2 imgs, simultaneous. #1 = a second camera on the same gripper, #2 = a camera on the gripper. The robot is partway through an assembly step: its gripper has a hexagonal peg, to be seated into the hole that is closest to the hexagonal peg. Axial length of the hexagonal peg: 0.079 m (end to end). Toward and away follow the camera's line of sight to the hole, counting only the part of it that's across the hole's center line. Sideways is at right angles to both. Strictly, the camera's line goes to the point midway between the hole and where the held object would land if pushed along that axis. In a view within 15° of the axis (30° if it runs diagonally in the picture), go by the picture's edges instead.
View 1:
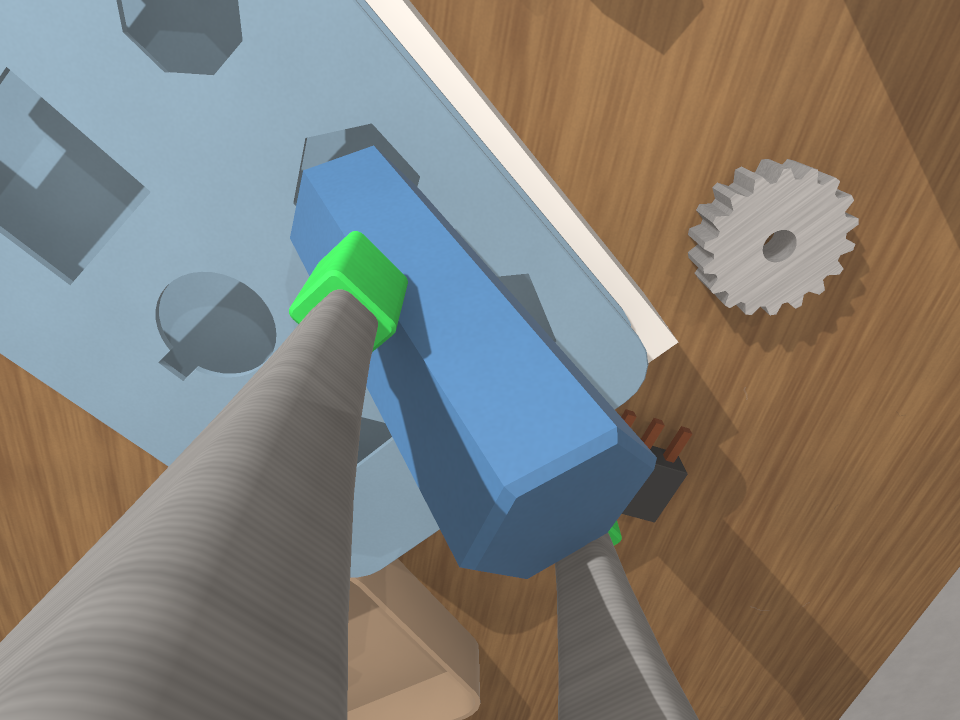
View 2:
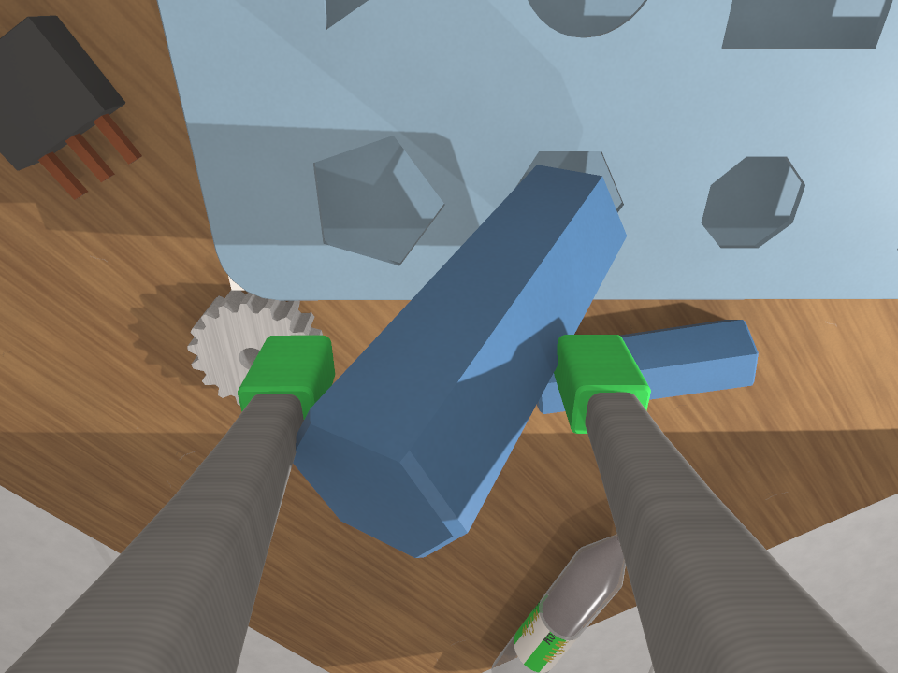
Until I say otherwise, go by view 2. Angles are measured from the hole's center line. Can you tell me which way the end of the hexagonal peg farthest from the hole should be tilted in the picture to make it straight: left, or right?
Right
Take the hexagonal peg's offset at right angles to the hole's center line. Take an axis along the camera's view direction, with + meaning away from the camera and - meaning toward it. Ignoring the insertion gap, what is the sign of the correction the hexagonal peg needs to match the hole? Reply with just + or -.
+
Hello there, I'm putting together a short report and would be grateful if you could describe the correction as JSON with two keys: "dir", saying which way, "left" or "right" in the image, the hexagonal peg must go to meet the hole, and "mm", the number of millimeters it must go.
{"dir": "right", "mm": 1.6}
